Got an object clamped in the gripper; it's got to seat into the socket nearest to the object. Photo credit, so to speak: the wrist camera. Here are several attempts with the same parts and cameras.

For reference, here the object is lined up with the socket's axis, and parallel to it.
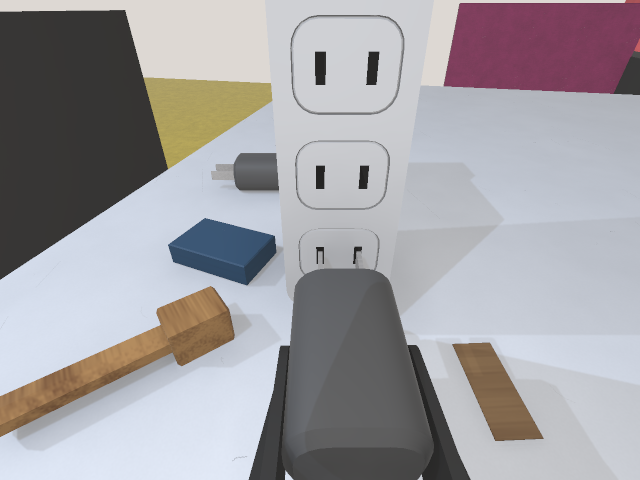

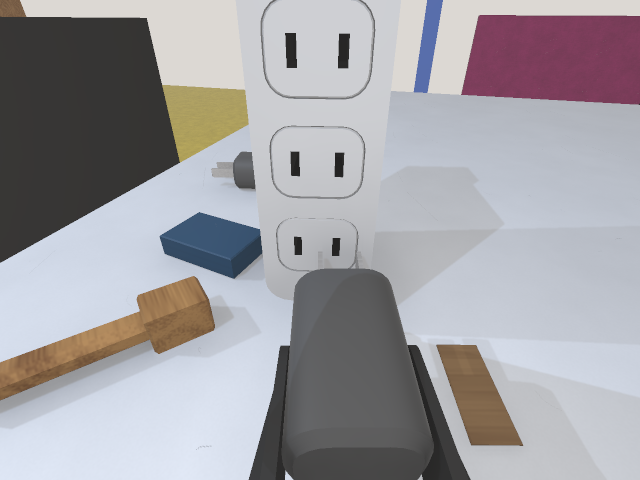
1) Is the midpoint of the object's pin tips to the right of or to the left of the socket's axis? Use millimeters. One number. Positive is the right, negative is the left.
+7.5
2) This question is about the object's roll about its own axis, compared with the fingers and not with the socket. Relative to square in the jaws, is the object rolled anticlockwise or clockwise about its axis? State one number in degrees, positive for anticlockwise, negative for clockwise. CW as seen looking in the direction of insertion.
0
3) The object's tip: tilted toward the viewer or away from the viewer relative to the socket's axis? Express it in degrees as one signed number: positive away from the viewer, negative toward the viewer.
-1
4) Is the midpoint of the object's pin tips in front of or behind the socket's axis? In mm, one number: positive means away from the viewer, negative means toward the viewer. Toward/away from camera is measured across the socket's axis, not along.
+3.5
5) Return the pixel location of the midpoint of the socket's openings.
(317, 246)

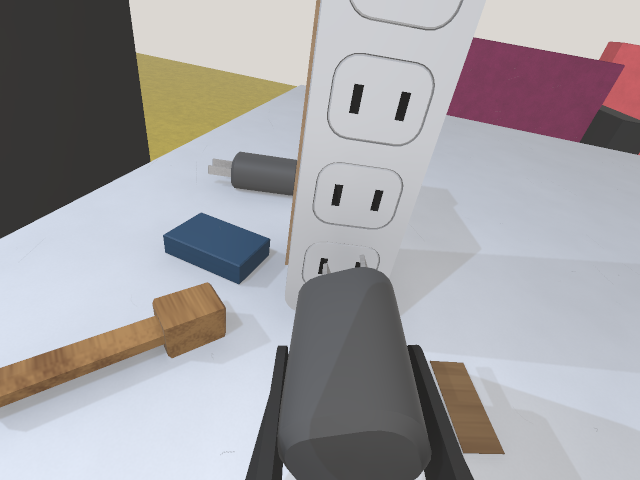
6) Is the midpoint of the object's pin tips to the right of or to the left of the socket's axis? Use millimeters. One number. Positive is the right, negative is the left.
+2.0
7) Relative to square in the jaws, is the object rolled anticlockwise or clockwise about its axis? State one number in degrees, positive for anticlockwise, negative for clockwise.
+18
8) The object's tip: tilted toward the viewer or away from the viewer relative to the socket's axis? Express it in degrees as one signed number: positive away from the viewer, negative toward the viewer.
+5
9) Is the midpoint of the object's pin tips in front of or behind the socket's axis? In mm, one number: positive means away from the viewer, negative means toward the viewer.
-4.6
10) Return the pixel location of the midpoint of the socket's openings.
(340, 268)

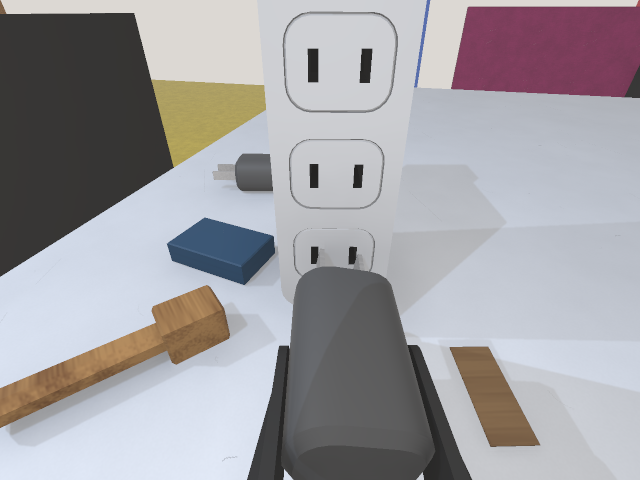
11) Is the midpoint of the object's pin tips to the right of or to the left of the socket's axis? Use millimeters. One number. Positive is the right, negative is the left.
+1.7
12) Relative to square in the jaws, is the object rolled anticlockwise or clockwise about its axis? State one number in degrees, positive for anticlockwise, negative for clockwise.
-11
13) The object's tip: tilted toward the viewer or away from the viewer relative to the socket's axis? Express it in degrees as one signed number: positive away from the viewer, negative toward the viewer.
0
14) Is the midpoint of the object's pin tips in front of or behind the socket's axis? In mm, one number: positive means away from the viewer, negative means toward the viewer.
+0.7
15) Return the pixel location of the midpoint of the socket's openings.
(333, 255)

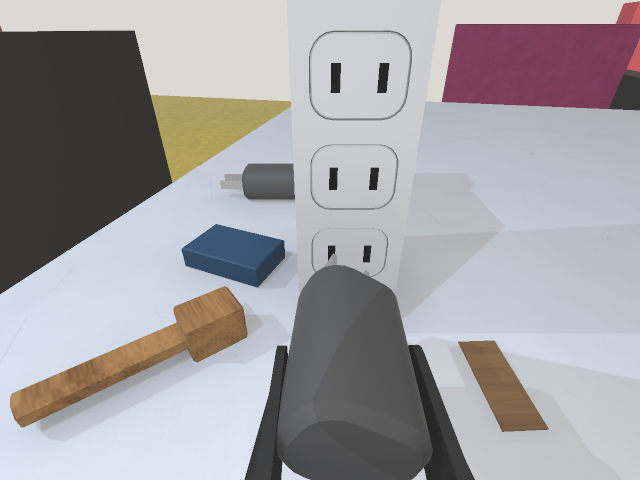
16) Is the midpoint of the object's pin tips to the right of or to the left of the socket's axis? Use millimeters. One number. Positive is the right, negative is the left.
-1.7
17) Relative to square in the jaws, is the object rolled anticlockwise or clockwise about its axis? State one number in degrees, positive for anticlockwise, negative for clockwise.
-29
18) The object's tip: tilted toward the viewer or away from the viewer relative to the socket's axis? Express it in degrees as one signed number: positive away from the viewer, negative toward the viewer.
+5
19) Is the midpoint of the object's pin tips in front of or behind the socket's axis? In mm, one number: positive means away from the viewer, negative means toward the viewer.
+1.2
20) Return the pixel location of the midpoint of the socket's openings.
(349, 254)
